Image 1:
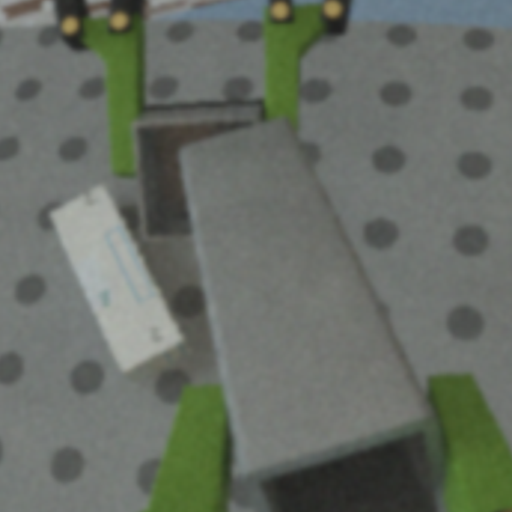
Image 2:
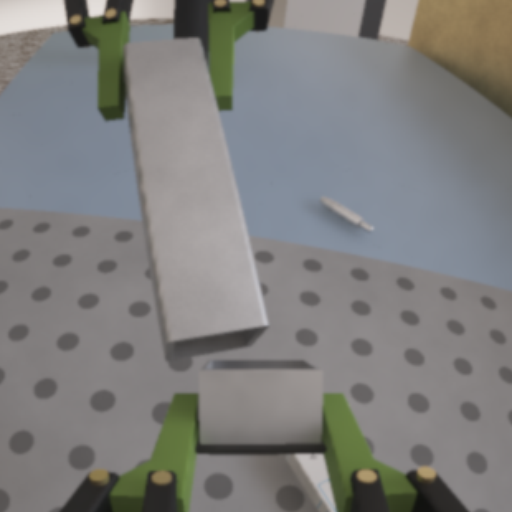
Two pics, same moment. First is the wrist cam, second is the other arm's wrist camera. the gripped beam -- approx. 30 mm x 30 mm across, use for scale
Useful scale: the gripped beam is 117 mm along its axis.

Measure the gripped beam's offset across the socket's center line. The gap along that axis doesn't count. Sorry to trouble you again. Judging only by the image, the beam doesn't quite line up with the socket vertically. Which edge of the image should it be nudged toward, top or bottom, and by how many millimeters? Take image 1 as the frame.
Bottom, 1.3 mm
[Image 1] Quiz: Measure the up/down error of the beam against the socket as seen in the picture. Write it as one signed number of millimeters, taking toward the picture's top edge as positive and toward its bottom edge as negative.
+1.3 mm
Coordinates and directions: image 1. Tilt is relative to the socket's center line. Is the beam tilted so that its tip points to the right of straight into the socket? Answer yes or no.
no
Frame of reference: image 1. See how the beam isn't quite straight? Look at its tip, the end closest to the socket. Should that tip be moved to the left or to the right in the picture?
Right
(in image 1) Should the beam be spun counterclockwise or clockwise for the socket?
Clockwise
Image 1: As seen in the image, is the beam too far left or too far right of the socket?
Too far right
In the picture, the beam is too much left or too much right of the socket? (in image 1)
Too much right
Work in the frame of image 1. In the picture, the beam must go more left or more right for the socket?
More left
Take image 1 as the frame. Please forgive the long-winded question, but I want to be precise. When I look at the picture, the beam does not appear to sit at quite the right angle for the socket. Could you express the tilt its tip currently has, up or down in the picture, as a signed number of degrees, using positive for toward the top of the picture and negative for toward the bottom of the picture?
+13°
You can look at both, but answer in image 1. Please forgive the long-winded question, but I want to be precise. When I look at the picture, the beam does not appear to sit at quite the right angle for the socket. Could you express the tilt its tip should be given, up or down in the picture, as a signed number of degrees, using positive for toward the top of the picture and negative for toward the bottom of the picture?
-13°
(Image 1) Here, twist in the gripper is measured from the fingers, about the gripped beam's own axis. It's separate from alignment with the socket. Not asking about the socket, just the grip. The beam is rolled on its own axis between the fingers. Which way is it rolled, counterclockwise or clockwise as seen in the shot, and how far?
Counterclockwise, 11°
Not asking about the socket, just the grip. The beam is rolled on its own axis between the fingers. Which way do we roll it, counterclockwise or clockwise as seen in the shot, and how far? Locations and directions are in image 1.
Clockwise, 11°
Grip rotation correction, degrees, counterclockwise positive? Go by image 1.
-11°
